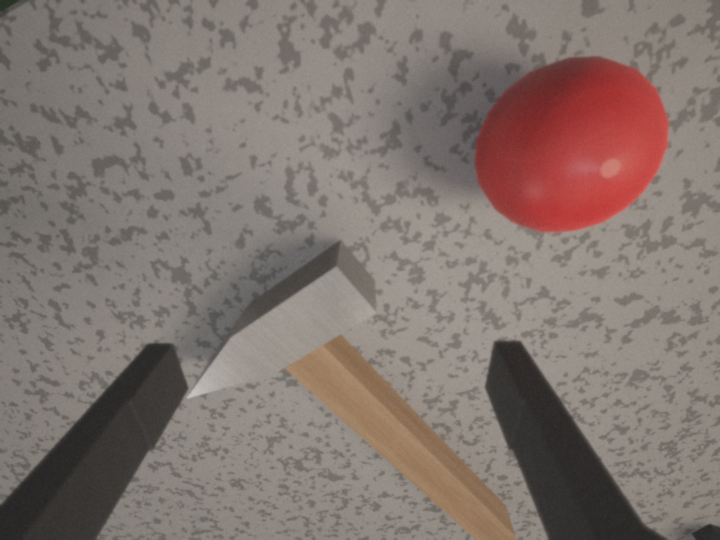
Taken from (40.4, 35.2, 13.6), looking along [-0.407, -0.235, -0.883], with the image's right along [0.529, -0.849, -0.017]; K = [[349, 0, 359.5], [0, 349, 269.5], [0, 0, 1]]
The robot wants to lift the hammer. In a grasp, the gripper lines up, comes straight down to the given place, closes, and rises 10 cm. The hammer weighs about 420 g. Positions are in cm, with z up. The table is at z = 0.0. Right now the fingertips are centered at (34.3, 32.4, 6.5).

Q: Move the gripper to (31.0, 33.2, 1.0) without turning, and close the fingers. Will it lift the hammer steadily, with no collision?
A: Yes.
